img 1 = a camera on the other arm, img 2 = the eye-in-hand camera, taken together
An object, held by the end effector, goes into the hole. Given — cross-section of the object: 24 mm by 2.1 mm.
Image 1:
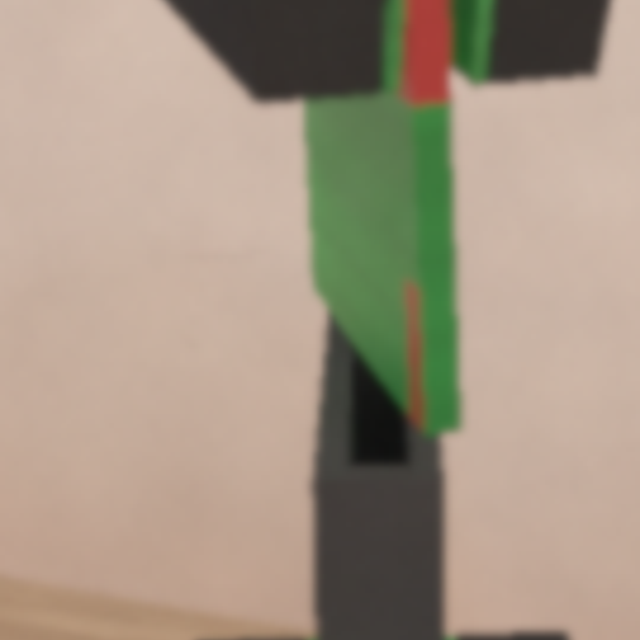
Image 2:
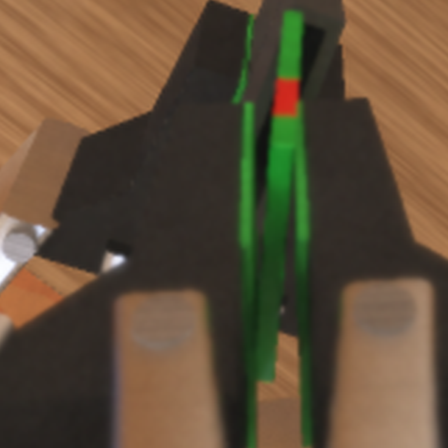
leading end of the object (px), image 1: (380, 355)
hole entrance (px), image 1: (378, 382)
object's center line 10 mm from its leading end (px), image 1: (373, 194)
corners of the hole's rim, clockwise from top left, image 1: (354, 316), (404, 315), (409, 464), (347, 466)
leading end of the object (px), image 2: (285, 105)
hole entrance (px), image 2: (278, 120)
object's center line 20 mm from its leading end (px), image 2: (278, 195)
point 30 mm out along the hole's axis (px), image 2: (280, 255)
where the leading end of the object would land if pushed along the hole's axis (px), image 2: (285, 102)
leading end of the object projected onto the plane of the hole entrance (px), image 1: (380, 368)
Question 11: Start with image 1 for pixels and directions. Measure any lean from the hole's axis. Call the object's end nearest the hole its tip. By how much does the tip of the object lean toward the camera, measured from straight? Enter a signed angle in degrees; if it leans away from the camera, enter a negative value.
-4°
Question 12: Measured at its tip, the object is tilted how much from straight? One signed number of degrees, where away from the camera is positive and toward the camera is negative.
+4°
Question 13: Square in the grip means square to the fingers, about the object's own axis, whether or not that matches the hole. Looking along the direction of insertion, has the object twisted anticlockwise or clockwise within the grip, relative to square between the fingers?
clockwise
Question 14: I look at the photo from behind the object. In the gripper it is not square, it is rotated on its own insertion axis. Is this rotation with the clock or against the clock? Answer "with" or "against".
with
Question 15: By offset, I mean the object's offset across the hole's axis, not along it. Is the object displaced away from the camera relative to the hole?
Yes
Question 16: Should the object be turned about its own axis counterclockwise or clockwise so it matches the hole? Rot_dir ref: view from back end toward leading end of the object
clockwise
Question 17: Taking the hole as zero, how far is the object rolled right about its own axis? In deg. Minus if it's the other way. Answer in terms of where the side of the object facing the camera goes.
+16
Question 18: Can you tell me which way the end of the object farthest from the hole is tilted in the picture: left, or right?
Left
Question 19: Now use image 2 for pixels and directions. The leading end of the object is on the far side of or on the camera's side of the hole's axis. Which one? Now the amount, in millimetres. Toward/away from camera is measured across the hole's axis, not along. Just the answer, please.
2 mm to the camera's side
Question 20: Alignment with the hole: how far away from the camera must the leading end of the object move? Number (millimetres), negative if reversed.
+2
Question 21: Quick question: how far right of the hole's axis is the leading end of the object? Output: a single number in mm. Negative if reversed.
+1
